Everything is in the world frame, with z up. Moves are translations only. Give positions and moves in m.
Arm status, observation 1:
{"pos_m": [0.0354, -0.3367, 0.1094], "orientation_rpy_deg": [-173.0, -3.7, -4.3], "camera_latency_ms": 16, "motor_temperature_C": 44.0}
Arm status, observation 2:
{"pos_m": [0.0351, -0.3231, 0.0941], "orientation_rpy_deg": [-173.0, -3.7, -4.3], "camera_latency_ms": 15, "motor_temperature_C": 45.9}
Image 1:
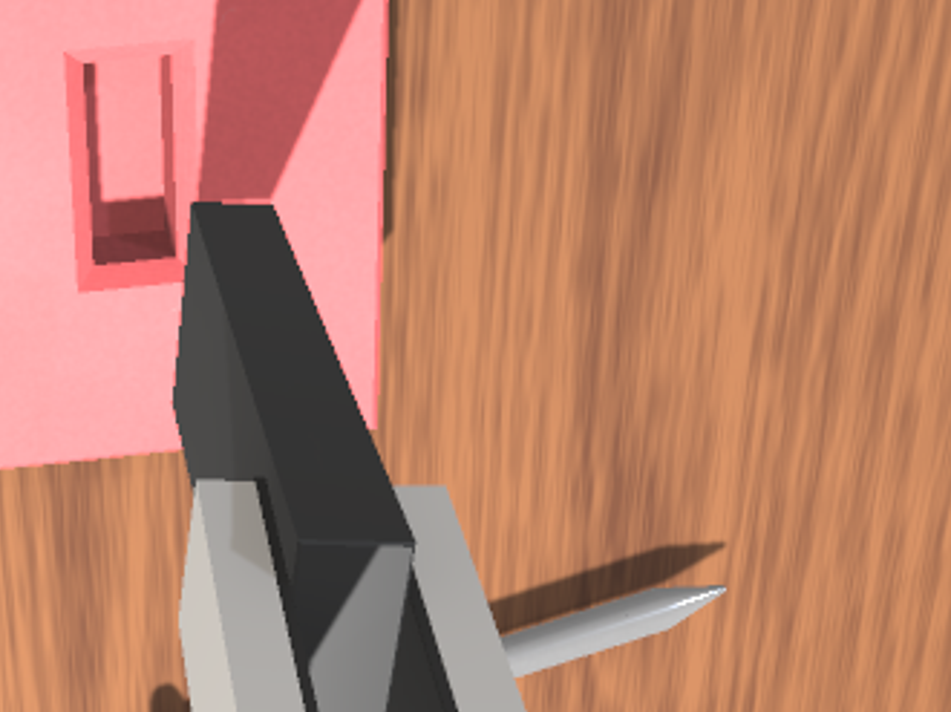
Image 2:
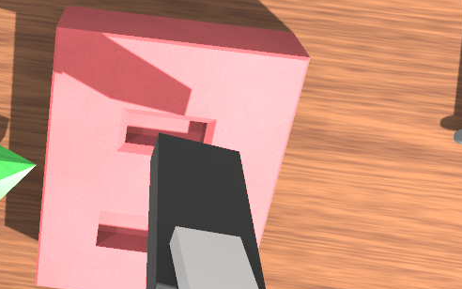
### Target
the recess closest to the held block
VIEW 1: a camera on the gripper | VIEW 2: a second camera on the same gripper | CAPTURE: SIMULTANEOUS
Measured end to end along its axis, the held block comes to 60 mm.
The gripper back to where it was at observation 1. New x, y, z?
[0.0354, -0.3367, 0.1094]

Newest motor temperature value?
45.9 C

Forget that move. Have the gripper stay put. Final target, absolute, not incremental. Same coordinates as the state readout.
[0.0351, -0.3231, 0.0941]
